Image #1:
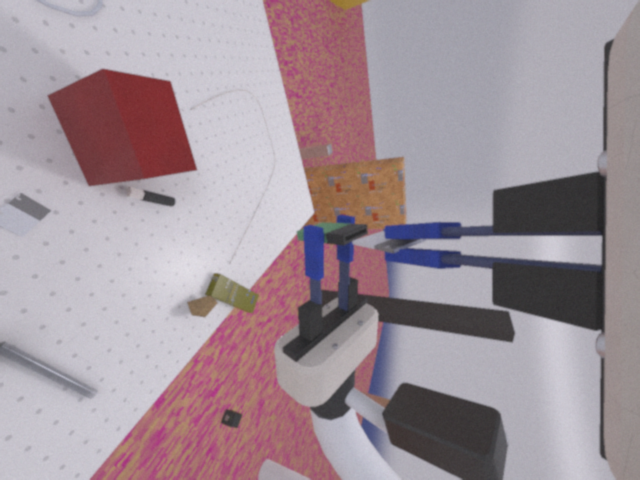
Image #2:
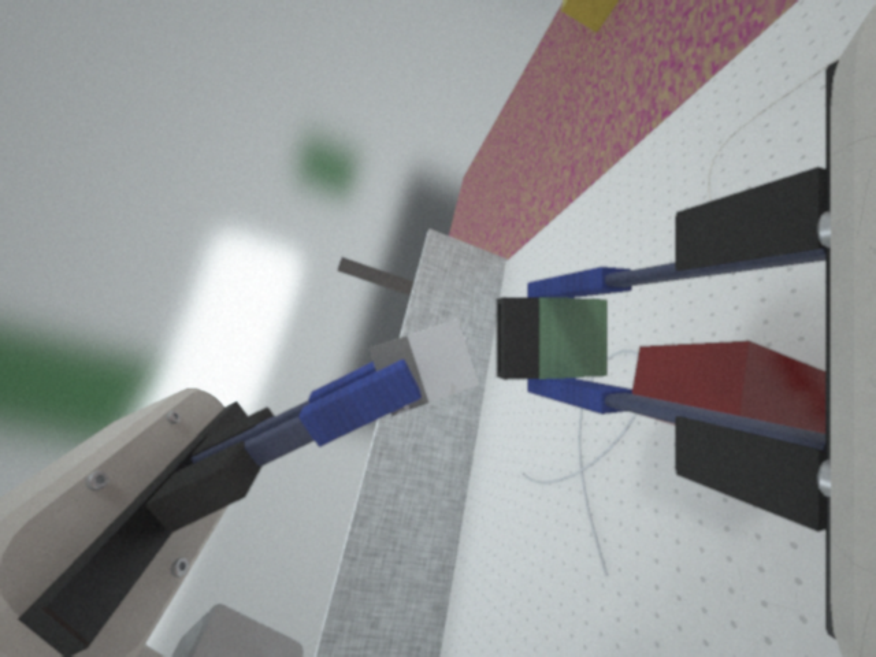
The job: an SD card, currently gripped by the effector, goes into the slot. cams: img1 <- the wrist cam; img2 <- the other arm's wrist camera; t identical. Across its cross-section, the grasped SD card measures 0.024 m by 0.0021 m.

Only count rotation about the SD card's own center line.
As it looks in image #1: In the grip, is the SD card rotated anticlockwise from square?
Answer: yes

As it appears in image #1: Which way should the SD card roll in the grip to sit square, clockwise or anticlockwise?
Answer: clockwise
